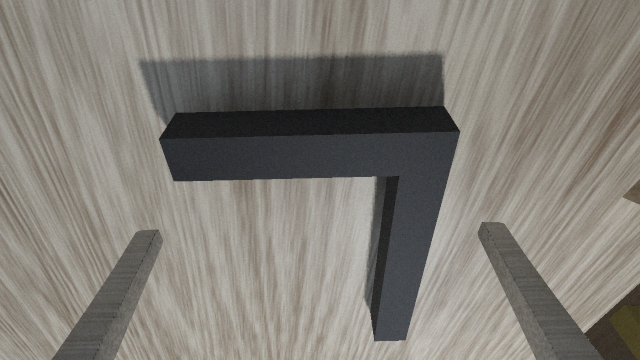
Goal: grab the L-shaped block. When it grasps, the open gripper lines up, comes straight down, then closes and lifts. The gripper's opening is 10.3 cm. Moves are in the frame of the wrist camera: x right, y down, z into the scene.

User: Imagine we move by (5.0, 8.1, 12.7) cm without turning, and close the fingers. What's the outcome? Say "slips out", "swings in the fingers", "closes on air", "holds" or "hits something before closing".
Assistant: holds

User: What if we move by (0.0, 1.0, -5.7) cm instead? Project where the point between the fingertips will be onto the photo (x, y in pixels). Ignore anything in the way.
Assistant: (320, 345)

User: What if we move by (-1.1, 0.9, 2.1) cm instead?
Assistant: (291, 247)

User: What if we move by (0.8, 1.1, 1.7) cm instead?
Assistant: (341, 254)

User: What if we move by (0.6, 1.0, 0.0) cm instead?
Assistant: (338, 263)

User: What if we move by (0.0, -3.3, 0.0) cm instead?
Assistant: (320, 128)

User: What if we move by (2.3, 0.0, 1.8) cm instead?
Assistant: (381, 224)
